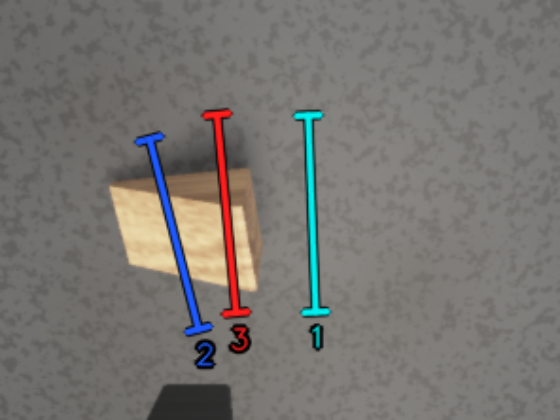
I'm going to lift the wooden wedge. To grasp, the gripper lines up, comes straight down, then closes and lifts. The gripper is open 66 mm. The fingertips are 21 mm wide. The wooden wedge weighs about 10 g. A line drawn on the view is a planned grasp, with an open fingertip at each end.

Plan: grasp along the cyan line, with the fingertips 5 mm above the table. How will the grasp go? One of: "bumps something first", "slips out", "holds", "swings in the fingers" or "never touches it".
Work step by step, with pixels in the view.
Open fingertips: (308, 115) and (315, 312)
Way in: clear.
Between the pads: nothing. They close 5 mm to the side of it.
Answer: never touches it
